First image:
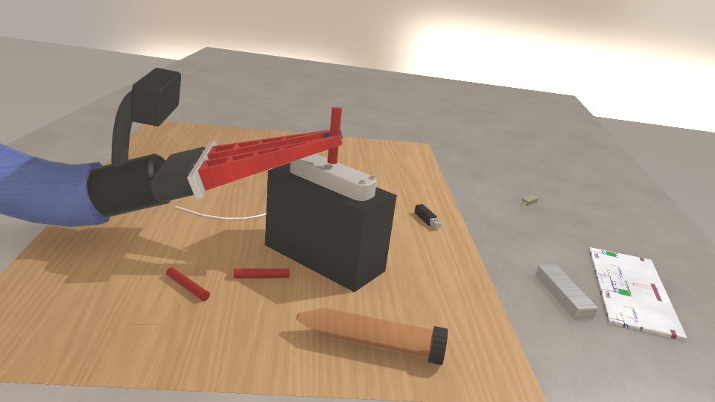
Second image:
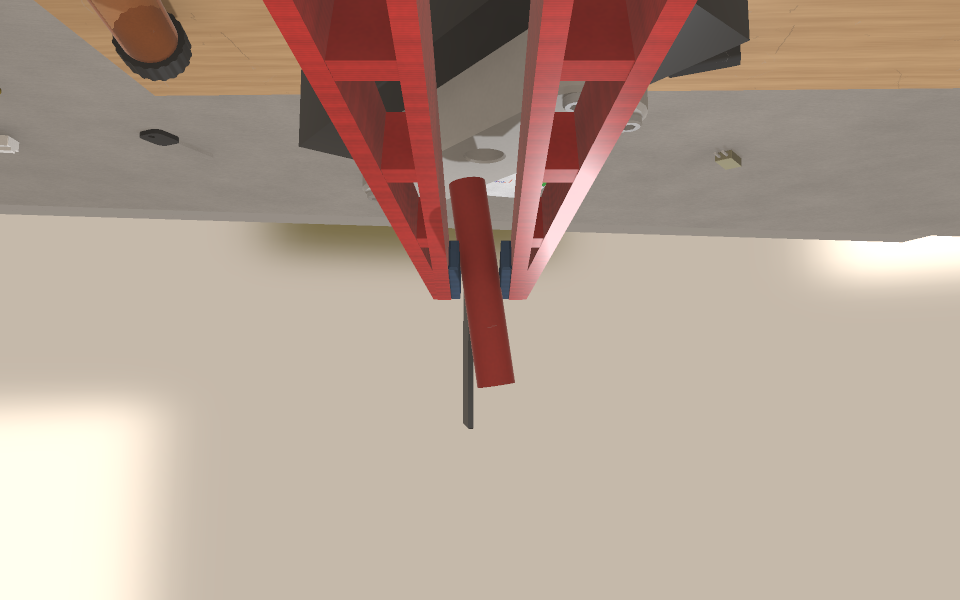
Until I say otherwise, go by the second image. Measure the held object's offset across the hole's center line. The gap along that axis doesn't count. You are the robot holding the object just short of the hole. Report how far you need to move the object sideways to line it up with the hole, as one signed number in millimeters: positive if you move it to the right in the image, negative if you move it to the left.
+4.3 mm

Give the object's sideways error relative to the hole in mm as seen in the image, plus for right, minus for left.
-4.3 mm

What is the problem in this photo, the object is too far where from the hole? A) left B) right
A

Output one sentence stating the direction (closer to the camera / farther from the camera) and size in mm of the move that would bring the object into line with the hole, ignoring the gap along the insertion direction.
Move it 4.3 mm closer to the camera.

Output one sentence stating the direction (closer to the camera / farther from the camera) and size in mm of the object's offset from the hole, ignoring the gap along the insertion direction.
The object is 4.3 mm farther from the camera.

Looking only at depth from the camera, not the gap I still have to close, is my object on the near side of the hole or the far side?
It's on the far side.

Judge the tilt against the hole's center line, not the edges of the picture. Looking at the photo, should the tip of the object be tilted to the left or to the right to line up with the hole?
To the right.
